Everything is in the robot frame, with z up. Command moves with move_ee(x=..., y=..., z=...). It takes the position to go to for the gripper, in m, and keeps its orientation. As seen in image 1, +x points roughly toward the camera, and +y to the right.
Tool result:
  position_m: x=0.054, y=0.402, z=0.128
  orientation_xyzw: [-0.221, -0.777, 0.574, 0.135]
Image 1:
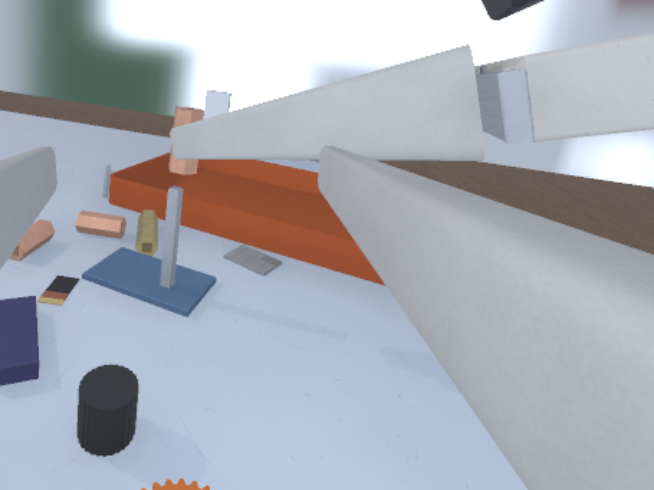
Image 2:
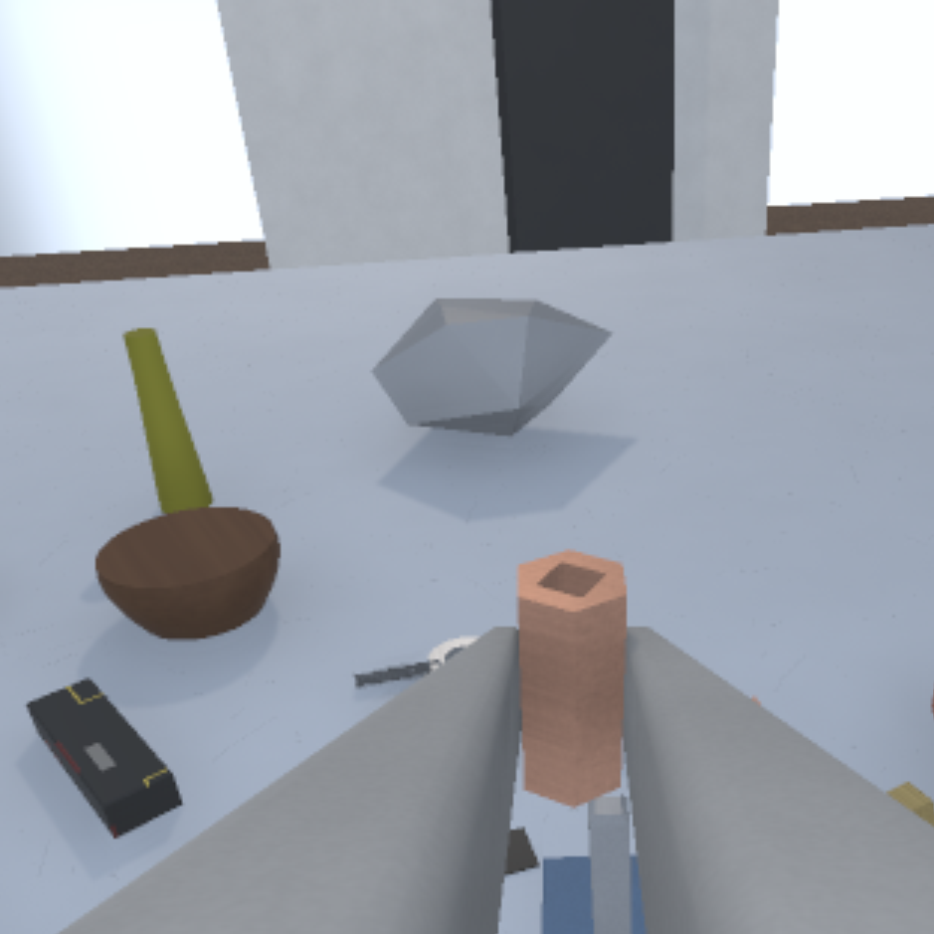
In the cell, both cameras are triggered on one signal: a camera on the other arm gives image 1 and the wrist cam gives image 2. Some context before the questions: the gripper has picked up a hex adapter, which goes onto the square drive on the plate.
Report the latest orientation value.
[-0.221, -0.777, 0.574, 0.135]

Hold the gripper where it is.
move_ee(x=0.054, y=0.402, z=0.128)
